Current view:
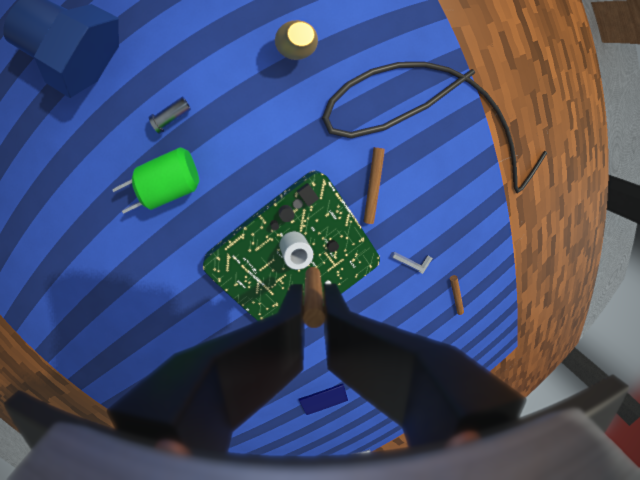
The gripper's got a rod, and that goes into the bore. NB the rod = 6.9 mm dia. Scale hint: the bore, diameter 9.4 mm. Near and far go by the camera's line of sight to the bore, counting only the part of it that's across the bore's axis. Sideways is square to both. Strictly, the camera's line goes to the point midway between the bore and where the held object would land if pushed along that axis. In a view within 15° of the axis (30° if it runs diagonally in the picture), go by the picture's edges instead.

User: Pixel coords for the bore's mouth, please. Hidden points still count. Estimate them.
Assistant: (298, 256)

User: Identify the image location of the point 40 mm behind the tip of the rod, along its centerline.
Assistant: (313, 308)

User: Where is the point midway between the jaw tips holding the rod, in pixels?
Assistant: (313, 309)

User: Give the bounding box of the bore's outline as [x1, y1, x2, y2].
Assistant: [290, 248, 307, 264]

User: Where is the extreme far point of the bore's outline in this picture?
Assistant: (302, 263)

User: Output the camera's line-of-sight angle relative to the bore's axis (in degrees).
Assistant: 28 degrees

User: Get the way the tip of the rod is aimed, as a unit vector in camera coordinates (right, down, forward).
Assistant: [-0.03, -0.18, 0.98]

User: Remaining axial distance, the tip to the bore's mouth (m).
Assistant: 0.0192 m

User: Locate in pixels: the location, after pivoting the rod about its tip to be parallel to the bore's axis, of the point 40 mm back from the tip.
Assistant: (340, 326)

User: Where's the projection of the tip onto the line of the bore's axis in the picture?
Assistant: (307, 274)

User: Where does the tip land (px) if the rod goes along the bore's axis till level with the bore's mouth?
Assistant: (303, 256)

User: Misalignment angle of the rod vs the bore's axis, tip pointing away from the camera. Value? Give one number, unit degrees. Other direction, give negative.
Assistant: 17

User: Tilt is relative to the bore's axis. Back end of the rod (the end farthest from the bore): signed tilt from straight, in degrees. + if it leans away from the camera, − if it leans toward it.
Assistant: -17°

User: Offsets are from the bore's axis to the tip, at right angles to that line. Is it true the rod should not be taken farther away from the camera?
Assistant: Yes

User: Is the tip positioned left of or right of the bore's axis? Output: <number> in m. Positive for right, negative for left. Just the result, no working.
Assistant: 0.0023

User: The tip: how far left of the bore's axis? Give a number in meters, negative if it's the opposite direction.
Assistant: -0.0023

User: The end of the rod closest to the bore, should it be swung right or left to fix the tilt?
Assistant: It should be swung left.
